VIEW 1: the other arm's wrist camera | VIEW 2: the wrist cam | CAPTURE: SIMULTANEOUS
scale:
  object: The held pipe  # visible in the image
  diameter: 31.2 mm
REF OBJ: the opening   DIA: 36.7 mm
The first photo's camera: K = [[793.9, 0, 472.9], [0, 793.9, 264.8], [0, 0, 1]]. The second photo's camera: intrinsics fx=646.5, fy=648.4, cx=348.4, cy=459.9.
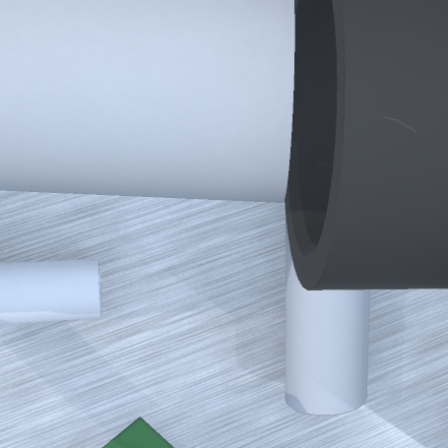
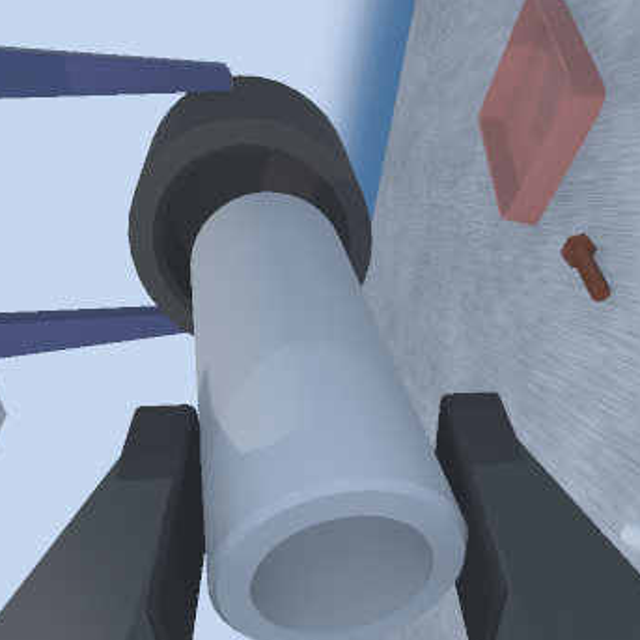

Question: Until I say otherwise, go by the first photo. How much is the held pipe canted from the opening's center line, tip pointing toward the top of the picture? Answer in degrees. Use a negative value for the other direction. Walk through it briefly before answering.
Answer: Tip at (285, 91)
30 mm back along its center line: (47, 71)
If it were straight, that would be at (44, 72)
The difference has a component of 1.5 px toward the top of the picture
At about 8.03 px/mm, that's 1.5 / 8.03 = 0.2 mm
Its back end leans asin(0.2 / 30) = 0° that way
Answer: 0
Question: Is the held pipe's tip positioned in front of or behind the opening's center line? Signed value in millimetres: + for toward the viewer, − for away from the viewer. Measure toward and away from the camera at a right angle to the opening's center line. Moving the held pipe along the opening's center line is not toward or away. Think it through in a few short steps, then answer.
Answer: The first photo: tip at (285, 91), opening at (307, 114)
The second photo: tip at (269, 269), opening at (253, 248)
Let g be the gap along the axis, d the offset away from the first photo's camera, and s the offset downward in the first photo
s ≈ -2.8 mm
In the first photo it looks 3.1 mm out along the axis: 0.99 g + 0.16 d = 3.1
In the second photo it looks 3.0 mm across the axis (right is positive): 0.99 d + 0.13 s = 3.0
Solving: g = 2.6 mm, d = 3.4 mm
Answer: -3.4
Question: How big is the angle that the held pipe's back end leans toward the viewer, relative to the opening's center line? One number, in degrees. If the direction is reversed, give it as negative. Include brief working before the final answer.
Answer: Tip at (285, 91)
30 mm back along its center line: (47, 71)
If it were straight, that would be at (44, 72)
The difference has a component of 2.5 px away from the viewer
At about 1.06 px/mm, that's 2.5 / 1.06 = 2.4 mm
Its back end leans asin(2.4 / 30) = 5° that way, so its tip points toward the viewer
Answer: -5
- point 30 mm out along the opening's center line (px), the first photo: (64, 97)
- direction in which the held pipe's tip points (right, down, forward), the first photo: [0.96, 0.02, 0.29]
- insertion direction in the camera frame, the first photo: [0.93, 0.00, 0.37]
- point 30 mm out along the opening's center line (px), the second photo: (256, 323)
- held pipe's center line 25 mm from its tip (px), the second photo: (284, 335)
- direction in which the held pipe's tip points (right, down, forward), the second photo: [-0.20, -0.67, 0.72]
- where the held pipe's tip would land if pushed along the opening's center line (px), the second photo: (268, 264)
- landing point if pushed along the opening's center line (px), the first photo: (304, 93)
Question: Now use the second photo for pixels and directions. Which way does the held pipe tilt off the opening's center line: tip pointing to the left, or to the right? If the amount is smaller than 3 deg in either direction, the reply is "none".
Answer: left
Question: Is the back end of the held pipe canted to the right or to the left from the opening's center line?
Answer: right
